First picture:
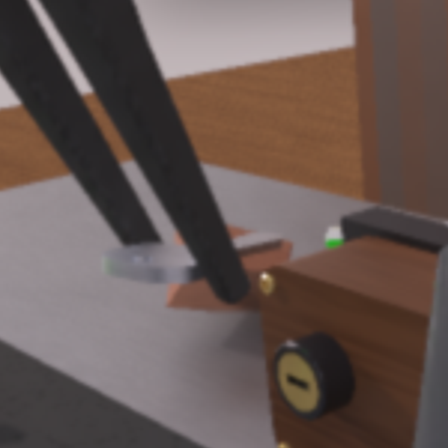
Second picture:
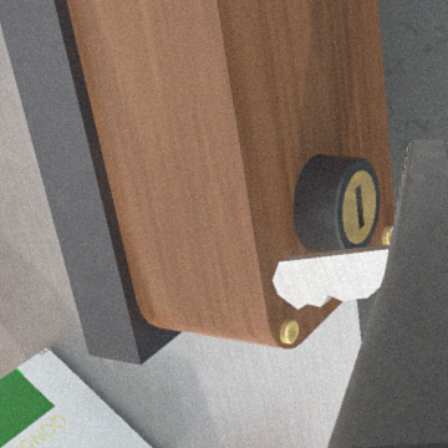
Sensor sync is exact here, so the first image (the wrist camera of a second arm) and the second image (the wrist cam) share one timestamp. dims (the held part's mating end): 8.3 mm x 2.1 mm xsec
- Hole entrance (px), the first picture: (297, 382)
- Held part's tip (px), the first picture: (274, 238)
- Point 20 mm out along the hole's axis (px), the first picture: (227, 411)
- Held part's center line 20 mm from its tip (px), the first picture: (216, 251)
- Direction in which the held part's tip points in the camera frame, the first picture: [0.44, -0.22, 0.87]
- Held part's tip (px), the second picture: (279, 284)
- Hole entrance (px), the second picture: (359, 207)
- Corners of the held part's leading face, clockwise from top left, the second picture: (272, 280), (281, 274), (286, 288), (278, 294)
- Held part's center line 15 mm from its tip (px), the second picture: (350, 277)
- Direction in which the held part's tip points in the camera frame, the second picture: [-0.81, 0.07, 0.59]
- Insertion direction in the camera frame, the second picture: [-0.93, -0.12, 0.35]
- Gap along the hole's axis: 3.9 mm
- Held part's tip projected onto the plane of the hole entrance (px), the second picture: (258, 281)
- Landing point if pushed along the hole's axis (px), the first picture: (289, 234)
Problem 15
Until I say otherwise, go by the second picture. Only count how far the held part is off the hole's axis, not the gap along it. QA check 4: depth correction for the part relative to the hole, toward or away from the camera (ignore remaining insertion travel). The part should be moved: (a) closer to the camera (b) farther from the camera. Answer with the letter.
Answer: b
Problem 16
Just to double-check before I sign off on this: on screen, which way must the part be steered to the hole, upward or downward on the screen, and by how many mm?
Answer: Upward, 15.1 mm
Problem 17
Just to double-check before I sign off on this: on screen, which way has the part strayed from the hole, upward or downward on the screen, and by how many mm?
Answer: Downward, 15.1 mm
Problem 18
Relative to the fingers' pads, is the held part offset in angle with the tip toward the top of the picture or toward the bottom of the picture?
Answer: Down
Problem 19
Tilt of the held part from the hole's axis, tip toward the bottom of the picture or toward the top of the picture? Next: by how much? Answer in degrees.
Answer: 11 degrees down
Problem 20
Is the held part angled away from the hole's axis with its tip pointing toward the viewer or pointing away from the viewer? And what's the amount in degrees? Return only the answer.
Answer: 16 degrees away
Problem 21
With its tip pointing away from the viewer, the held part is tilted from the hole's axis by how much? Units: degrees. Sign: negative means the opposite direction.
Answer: +16
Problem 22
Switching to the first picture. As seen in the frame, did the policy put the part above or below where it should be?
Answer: Above
